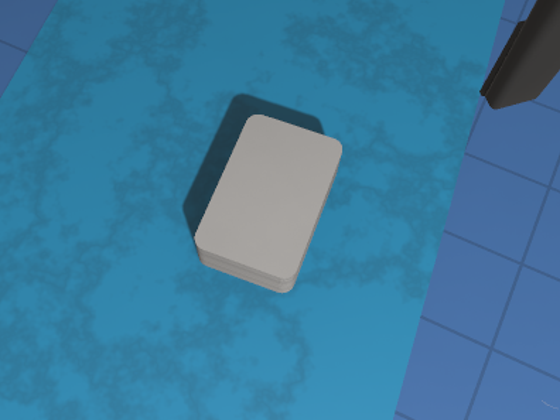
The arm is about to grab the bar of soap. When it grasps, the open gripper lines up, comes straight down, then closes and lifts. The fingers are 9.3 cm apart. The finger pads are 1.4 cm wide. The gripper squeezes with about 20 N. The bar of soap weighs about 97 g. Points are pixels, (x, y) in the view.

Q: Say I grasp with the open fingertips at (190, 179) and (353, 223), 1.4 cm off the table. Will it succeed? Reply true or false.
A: true
